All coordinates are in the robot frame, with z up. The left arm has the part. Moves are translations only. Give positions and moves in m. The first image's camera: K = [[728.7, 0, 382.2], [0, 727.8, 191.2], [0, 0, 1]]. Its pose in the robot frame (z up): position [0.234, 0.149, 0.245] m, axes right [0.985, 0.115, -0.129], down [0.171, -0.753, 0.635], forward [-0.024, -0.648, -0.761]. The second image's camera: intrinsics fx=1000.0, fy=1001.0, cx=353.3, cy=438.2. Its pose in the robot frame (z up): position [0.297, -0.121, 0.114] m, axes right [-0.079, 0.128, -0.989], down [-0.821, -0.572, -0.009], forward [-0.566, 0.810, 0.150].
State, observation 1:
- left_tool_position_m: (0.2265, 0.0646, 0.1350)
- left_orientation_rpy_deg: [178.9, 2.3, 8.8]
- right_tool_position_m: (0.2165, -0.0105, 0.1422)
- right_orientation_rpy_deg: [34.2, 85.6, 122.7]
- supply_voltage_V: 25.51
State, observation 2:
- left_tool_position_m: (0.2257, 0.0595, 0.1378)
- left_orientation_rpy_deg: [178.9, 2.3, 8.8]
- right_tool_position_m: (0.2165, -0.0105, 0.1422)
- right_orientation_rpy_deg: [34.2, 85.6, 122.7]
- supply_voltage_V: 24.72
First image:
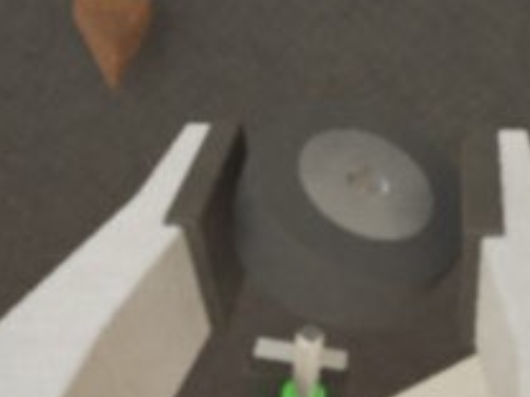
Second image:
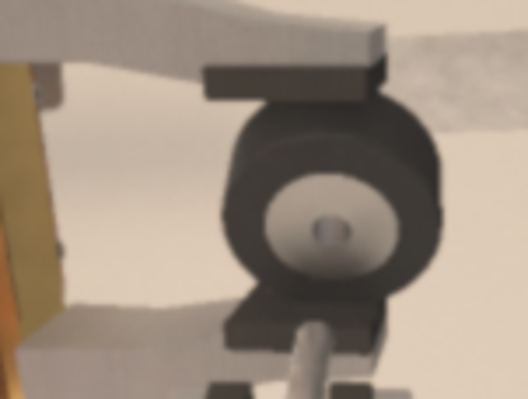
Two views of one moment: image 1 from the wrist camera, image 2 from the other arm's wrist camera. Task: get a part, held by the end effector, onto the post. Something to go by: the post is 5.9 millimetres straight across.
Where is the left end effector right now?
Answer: (0.2257, 0.0595, 0.1378)

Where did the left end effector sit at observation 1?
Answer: (0.2265, 0.0646, 0.1350)

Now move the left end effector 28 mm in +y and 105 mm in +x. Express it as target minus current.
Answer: (0.1050, 0.0280, 0.0000)

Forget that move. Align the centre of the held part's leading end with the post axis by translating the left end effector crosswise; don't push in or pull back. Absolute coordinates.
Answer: (0.2230, 0.0596, 0.1378)
